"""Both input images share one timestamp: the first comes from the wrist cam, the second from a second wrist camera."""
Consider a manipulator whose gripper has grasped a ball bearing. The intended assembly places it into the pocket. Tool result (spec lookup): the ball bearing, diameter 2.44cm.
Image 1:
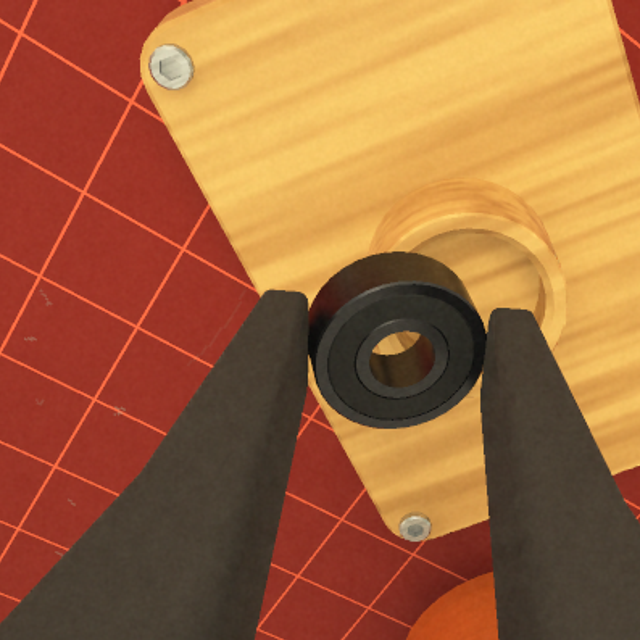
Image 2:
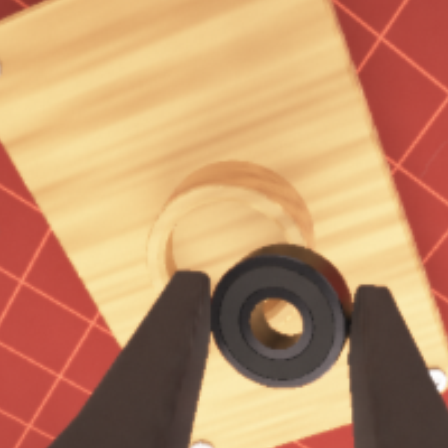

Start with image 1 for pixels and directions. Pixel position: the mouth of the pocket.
[468, 311]
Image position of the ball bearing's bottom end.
[390, 328]
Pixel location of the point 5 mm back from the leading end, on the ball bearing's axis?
[397, 347]
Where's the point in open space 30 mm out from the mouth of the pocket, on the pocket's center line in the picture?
[488, 409]
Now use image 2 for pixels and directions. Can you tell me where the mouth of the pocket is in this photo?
[228, 266]
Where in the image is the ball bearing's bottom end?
[288, 310]
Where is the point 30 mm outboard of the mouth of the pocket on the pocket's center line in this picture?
[202, 337]
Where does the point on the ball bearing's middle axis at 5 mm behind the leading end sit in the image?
[280, 318]
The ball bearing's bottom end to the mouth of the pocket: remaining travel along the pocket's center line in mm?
12 mm
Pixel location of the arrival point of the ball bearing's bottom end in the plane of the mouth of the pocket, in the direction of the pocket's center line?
[292, 284]
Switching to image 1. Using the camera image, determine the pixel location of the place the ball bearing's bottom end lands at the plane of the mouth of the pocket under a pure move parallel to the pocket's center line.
[389, 293]
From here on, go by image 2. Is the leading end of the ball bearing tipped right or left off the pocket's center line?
right
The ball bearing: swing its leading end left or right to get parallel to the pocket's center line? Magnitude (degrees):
left, 11°
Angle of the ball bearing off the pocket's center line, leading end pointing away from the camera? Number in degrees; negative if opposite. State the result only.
+4
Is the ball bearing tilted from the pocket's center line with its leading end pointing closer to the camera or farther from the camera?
farther
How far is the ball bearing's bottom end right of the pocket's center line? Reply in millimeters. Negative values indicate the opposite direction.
+13
